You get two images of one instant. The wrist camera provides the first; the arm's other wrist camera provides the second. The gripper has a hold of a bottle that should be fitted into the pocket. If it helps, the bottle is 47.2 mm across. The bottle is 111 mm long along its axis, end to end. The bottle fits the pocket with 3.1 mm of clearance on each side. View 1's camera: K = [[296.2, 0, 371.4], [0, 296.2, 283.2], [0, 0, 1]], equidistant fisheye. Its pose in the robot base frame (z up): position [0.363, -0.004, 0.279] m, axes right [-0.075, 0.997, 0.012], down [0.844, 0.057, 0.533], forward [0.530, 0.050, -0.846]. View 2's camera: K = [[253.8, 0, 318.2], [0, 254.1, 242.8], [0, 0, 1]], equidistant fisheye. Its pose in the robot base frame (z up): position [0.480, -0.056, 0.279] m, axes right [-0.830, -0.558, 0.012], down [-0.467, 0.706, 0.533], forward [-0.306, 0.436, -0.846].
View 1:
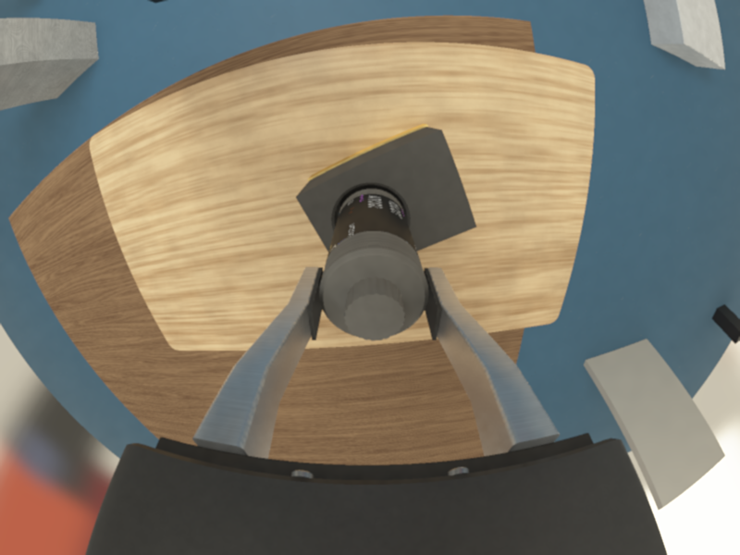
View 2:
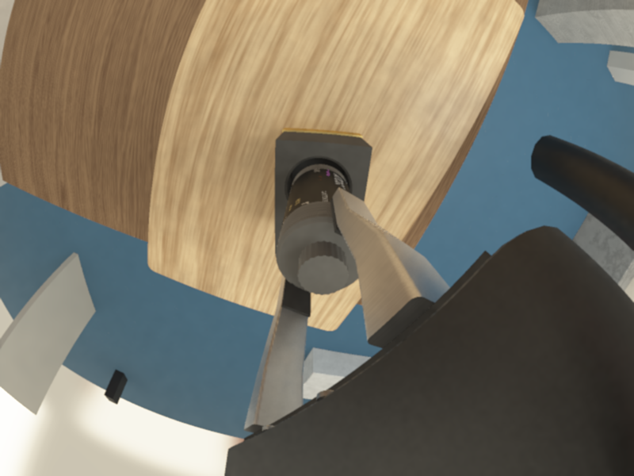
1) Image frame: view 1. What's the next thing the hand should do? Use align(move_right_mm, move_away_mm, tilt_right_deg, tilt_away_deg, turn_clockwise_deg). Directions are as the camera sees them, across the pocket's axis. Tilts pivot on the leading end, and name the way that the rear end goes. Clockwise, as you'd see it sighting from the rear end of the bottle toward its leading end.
align(-0.5, 1.3, 0, 0, 0)
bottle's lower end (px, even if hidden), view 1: [371, 220]
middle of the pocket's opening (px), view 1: [370, 221]
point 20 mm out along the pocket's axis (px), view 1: [371, 231]
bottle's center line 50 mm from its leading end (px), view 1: [372, 250]
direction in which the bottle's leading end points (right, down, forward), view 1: [-0.01, -0.53, 0.85]
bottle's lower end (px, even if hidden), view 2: [319, 190]
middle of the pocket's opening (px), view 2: [318, 189]
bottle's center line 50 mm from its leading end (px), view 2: [320, 217]
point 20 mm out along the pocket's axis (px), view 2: [318, 197]
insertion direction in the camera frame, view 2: [-0.01, -0.53, 0.85]
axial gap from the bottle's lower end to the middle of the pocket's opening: 1.4 mm
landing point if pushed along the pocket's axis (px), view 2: [319, 190]
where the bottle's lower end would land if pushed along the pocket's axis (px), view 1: [371, 219]
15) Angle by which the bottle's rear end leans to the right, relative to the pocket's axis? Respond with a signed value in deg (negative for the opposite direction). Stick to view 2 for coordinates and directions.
0.0
